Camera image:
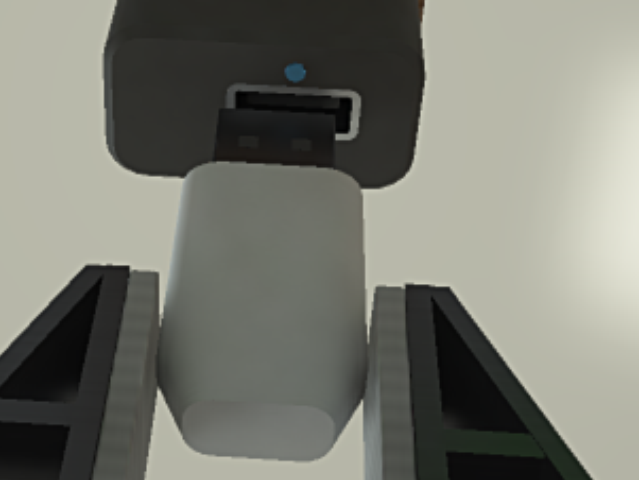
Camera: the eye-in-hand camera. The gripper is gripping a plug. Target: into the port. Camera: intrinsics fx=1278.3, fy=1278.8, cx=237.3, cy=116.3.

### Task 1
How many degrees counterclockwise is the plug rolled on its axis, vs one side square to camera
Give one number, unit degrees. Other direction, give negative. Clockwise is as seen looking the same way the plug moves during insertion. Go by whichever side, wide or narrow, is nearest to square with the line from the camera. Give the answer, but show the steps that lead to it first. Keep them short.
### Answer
Across its tip, its midline runs from (218, 123) to (333, 130)
Square to the camera, that would run from (218, 123) to (333, 130)
So it's rolled about 0°
Final answer: 0
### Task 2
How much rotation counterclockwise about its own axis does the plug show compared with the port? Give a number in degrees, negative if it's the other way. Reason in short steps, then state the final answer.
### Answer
Across its tip, its midline runs from (218, 123) to (333, 130)
Matched to the port, that would run from (218, 123) to (333, 130)
So it's rolled about 0°
Final answer: 0
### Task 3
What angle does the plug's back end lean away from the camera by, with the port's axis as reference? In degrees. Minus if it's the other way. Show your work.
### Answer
If it were straight, the plug would be seen about 36° from end-on
It's seen about 36° from end-on
Its back end leans 36 - 36 = 0°
Final answer: 0
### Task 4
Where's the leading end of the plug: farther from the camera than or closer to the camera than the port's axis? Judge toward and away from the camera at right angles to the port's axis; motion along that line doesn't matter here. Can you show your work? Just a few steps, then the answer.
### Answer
Tip at (276, 127), port at (292, 112)
Gap along the axis ≈ 1.3 mm
Pushed straight in, it lands at (276, 119)
Its miss has a component of 8.5 px farther from the camera
Scale that way ≈ 7.74 px/mm
Offset = 8.5 / 7.74 = 1.1 mm
Final answer: farther
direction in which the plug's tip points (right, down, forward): [0.06, -0.59, 0.81]
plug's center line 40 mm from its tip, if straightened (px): (258, 428)
